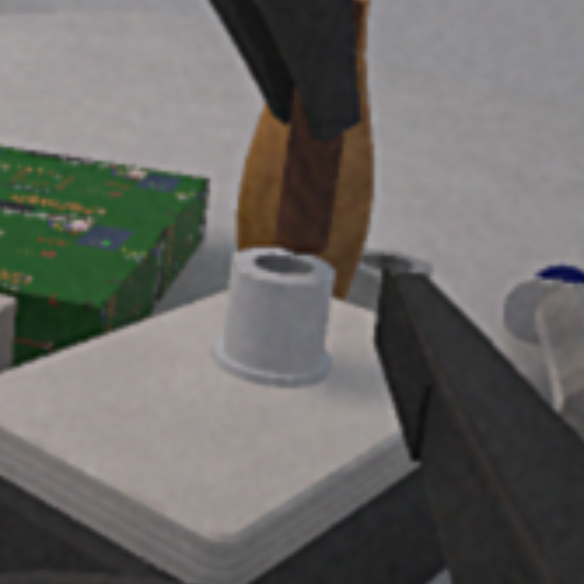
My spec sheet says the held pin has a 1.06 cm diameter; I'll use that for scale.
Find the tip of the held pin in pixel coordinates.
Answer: [300, 248]

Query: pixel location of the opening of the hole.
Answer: [283, 264]

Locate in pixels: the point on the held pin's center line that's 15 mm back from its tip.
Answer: [310, 176]

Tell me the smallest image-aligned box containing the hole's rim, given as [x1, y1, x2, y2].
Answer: [253, 254, 313, 275]

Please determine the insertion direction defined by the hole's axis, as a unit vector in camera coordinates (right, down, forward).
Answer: [-0.08, 0.96, 0.26]

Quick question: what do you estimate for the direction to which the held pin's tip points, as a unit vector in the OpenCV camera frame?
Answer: [-0.09, 0.96, 0.27]

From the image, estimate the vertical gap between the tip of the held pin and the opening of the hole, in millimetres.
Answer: 3.3

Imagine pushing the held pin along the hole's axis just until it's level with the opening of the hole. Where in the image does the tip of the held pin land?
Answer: [298, 264]

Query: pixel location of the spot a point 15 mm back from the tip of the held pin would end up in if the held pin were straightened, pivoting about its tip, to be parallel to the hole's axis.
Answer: [309, 175]
